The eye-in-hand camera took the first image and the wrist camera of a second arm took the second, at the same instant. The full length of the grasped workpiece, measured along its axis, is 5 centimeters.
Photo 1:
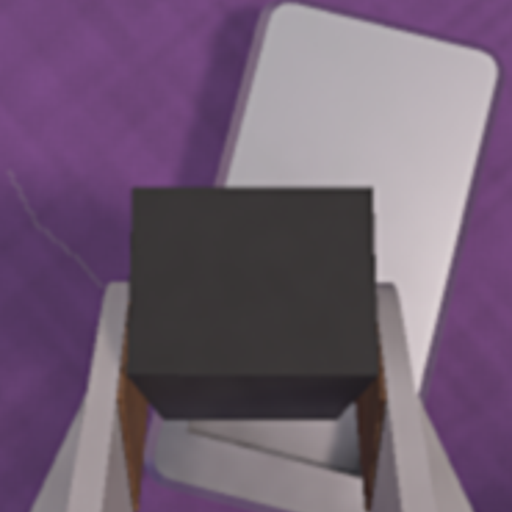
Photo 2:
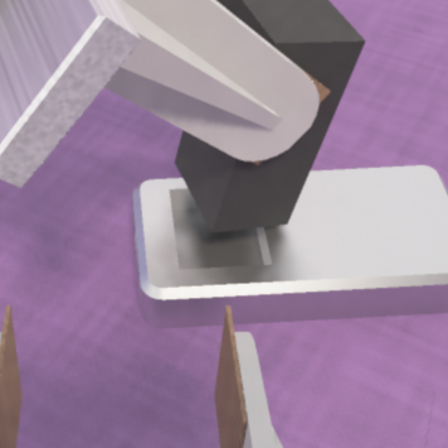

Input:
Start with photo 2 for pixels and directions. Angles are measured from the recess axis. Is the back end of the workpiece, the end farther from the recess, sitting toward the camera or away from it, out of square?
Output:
Away from it
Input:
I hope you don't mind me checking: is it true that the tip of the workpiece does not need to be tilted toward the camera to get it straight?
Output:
Yes
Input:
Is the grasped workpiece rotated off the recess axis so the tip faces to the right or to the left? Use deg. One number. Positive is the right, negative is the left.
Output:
-10
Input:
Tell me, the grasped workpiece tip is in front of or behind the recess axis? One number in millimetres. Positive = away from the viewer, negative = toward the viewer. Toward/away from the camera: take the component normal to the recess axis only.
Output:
8.1
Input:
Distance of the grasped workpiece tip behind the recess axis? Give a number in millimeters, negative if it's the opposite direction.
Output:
8.1
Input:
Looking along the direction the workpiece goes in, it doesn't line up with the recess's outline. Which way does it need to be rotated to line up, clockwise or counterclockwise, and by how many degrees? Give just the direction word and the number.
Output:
clockwise 15
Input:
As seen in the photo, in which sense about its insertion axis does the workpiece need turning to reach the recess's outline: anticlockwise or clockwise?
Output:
clockwise
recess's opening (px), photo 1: x=291, y=386
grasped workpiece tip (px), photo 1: x=249, y=352
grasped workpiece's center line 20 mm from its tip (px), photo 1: x=250, y=329
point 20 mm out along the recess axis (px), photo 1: x=296, y=395
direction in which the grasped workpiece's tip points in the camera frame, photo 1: [-0.01, 0.26, 0.97]
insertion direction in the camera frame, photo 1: [0.00, 0.07, 1.00]
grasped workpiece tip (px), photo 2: x=229, y=193
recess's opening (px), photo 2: x=218, y=225
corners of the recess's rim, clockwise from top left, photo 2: x=169, y=189, x=254, y=184, x=272, y=264, x=179, y=269
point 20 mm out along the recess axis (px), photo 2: x=224, y=163
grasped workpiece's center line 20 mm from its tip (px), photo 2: x=251, y=127
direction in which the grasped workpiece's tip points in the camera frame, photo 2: [-0.16, 0.66, 0.73]
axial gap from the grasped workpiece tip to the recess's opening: 3.5 mm
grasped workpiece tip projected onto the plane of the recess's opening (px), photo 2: x=228, y=203
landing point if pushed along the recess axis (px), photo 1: x=249, y=351
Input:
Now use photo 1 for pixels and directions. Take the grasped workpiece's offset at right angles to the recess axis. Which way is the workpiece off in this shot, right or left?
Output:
It's off to the left.
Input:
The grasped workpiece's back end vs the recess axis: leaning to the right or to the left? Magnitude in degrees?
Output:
0°
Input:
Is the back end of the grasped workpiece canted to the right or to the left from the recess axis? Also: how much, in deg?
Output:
0°
